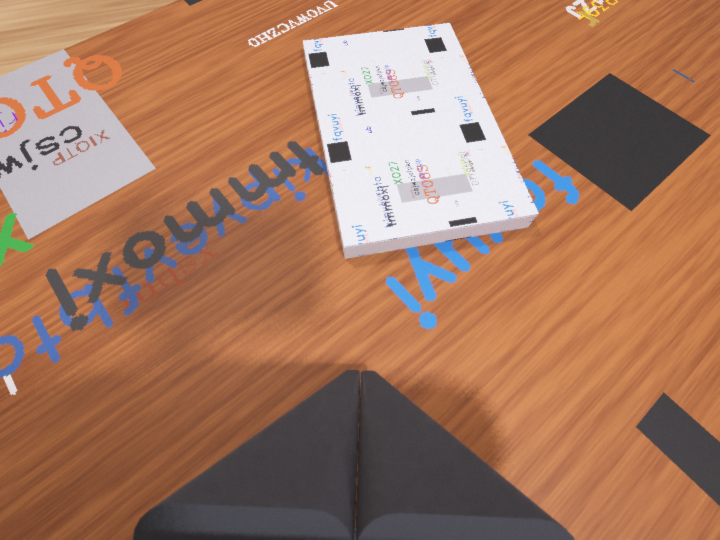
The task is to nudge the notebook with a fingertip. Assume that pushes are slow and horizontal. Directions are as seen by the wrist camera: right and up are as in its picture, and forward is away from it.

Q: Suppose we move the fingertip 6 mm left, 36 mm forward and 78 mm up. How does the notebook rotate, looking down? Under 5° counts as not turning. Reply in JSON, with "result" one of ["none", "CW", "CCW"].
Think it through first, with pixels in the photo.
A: The push goes from (360, 385) to (346, 187).
In the photo, it goes mostly up.
The center of mass is at (404, 124).
The push's line passes left of the center of mass.
Pushing up, left of the center of mass, turns it clockwise.
Answer: {"result": "CW"}

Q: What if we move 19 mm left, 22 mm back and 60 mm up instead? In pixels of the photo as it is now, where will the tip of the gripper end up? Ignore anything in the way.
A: (297, 203)
